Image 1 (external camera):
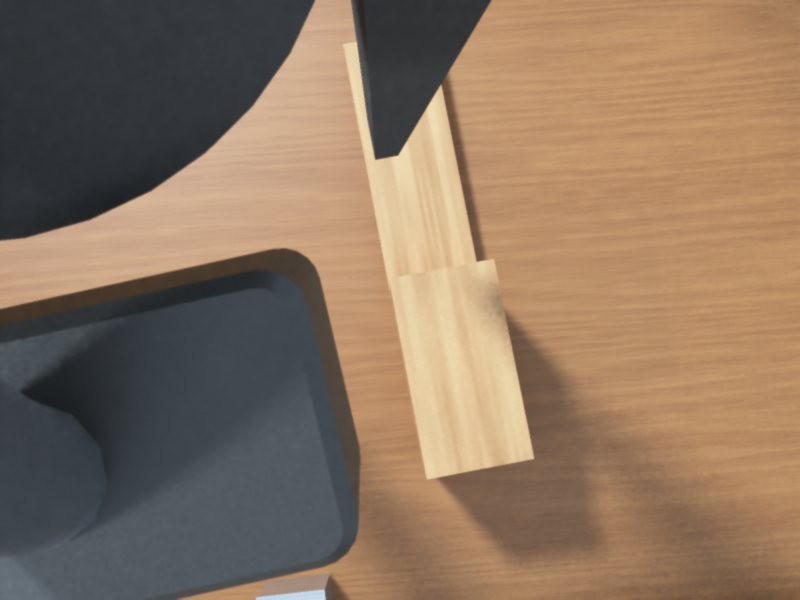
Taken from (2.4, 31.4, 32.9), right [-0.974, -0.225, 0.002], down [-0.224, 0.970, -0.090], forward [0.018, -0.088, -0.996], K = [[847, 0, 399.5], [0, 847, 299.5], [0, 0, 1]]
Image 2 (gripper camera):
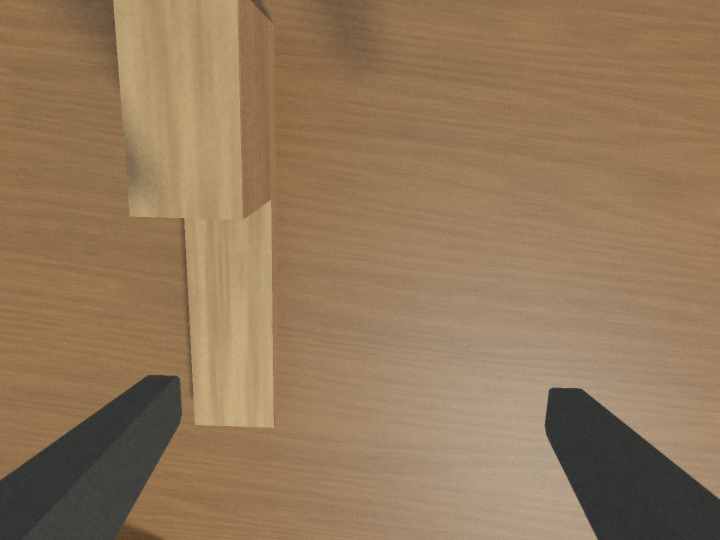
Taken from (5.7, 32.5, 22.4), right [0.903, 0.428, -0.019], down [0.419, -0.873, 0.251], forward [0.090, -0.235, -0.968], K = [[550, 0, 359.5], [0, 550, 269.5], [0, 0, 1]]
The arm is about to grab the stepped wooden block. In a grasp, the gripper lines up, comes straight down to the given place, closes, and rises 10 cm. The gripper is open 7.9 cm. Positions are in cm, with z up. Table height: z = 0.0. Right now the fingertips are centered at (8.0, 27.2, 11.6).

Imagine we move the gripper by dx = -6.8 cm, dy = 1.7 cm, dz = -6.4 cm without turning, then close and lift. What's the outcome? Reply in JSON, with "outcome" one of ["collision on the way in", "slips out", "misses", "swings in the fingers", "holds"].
{"outcome": "holds"}

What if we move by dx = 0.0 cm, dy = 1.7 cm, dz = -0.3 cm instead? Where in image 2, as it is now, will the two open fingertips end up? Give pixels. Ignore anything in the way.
(214, 322) and (584, 333)
